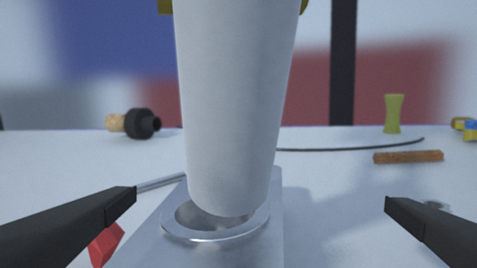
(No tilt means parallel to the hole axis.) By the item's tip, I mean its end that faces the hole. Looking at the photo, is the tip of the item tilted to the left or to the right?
To the left.

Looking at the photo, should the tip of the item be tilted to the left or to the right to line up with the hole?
To the right.

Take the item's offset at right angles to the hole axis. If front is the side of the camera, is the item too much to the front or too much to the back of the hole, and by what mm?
Too much to the front, 3.8 mm.

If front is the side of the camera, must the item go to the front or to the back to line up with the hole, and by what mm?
To the back, 3.8 mm.

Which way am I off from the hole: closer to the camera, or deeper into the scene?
Closer to the camera.

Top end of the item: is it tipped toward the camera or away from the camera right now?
toward

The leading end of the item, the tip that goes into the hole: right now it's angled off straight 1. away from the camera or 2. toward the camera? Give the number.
1

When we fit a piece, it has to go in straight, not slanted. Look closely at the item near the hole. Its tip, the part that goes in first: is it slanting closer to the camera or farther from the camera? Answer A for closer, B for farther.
B

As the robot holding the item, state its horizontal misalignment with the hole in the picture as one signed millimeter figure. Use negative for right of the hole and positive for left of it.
-6.8 mm
